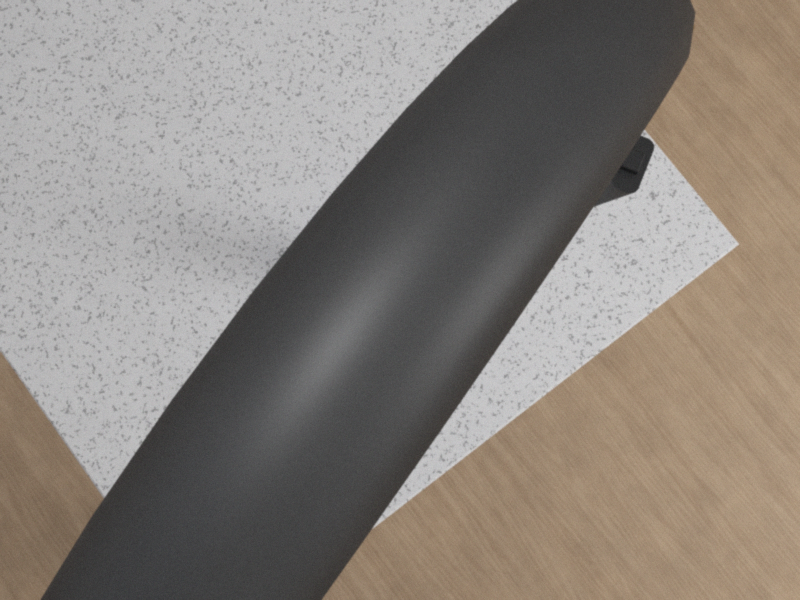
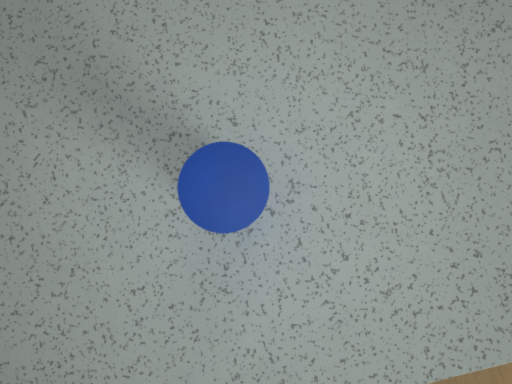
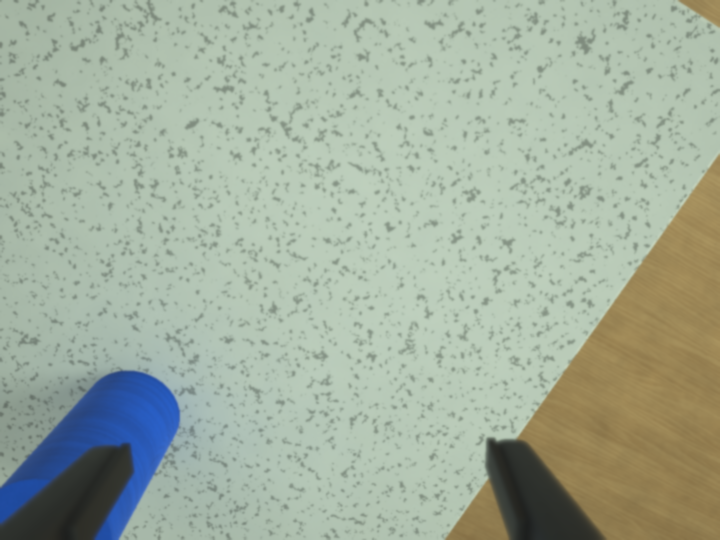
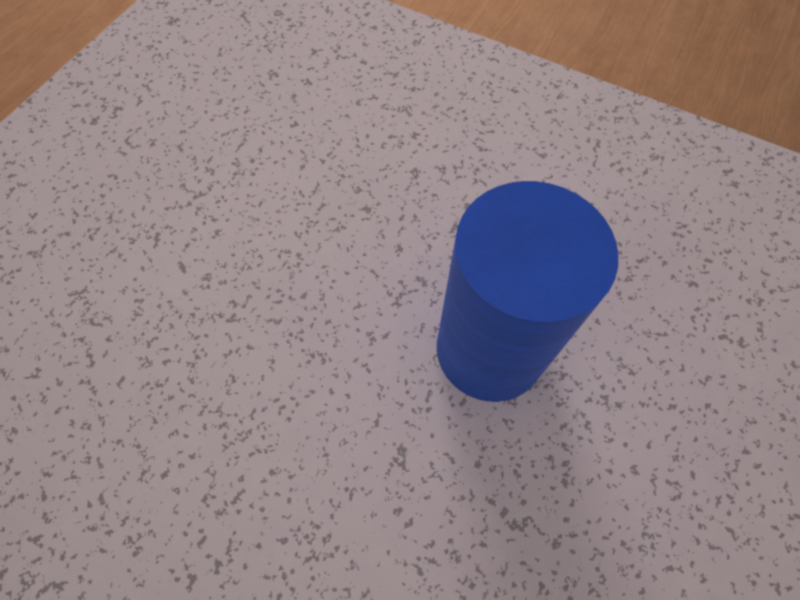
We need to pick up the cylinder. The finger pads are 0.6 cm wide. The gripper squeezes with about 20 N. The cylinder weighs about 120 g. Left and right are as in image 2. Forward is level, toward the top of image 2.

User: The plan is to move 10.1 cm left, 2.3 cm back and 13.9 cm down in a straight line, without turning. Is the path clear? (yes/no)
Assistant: no
